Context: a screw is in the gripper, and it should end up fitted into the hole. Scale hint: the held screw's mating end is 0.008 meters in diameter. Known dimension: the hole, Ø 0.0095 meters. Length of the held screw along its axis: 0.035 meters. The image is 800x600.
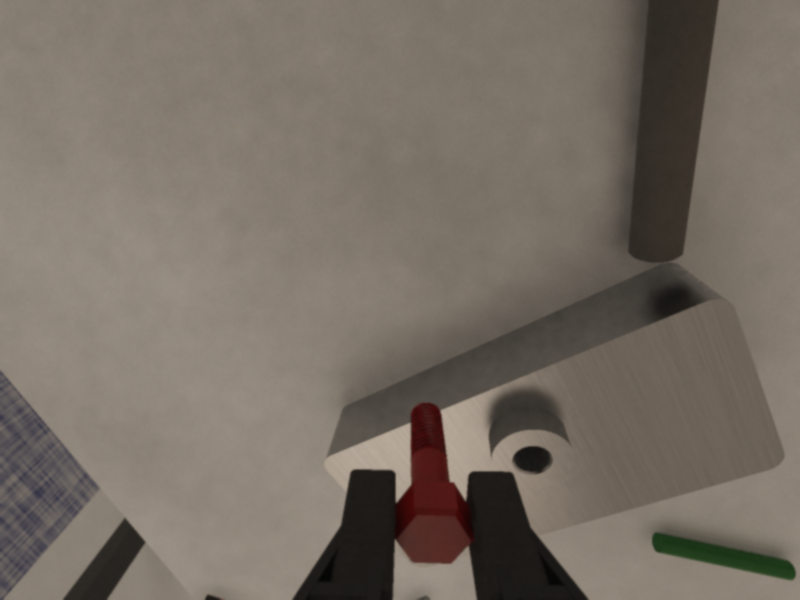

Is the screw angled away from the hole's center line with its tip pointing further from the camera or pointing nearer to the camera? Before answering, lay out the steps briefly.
Tip at [425, 415]
30 mm back along its center line: [432, 515]
If it were straight, that would be at [418, 527]
The difference has a component of 10.1 px nearer to the camera
At about 3.76 px/mm, that's 10.1 / 3.76 = 2.7 mm
Its tail end leans asin(2.7 / 30) = 5° that way, so its tip points further from the camera
Answer: Further
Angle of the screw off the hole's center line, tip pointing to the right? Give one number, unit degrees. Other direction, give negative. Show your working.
Tip at [425, 415]
30 mm back along its center line: [432, 515]
If it were straight, that would be at [418, 527]
The difference has a component of 15.9 px to the right
At about 5.46 px/mm, that's 15.9 / 5.46 = 2.9 mm
Its tail end leans asin(2.9 / 30) = 6° that way, so its tip points to the left
Answer: -6
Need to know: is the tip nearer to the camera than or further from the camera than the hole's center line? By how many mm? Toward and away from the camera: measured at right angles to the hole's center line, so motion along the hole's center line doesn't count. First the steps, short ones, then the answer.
Tip at [425, 415], hole at [532, 460]
Gap along the axis ≈ 3.3 mm
Pushed straight in, it lands at [426, 406]
Its miss has a component of 59.5 px nearer to the camera
Scale that way ≈ 2.93 px/mm
Offset = 59.5 / 2.93 = 20.3 mm
Answer: 20.3 mm nearer
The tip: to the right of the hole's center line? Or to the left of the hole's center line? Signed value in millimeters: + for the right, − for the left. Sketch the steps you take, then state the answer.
Tip at [425, 415], hole at [532, 460]
Gap along the axis ≈ 3.3 mm
Pushed straight in, it lands at [426, 406]
Its miss has a component of 100.1 px to the left
Scale that way ≈ 3.89 px/mm
Offset = 100.1 / 3.89 = 25.7 mm
Answer: -25.7
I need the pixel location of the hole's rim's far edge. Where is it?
[532, 473]
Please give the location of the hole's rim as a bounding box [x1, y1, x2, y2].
[514, 447, 550, 473]
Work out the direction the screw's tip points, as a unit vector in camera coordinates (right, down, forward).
[0.01, -0.34, 0.94]
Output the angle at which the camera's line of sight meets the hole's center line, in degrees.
47
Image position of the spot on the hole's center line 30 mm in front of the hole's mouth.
[559, 577]
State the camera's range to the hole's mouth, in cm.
12.4 cm
